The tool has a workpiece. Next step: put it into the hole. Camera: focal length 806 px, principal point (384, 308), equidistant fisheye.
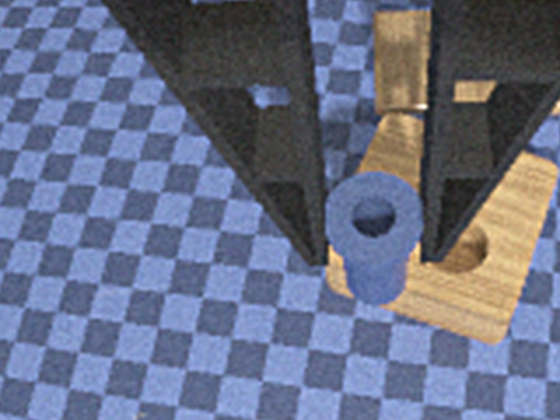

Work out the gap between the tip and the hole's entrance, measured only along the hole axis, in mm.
1 mm

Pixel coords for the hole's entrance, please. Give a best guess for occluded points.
(455, 244)

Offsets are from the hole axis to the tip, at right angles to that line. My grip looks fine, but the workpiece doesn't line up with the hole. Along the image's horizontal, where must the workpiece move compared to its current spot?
To the right of it.

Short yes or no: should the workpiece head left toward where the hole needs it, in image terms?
No

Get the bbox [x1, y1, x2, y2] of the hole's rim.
[421, 214, 488, 274]

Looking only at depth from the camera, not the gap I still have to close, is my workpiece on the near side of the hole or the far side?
It's on the near side.

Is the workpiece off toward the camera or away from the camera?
toward the camera

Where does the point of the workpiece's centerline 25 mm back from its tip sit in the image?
(374, 224)

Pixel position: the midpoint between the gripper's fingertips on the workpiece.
(374, 233)

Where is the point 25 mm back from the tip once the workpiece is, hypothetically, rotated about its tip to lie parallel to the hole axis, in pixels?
(375, 210)

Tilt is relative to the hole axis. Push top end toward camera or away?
away

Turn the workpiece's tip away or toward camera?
toward

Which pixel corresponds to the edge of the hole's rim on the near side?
(453, 274)

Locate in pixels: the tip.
(376, 276)

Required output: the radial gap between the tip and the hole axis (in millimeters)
17 mm
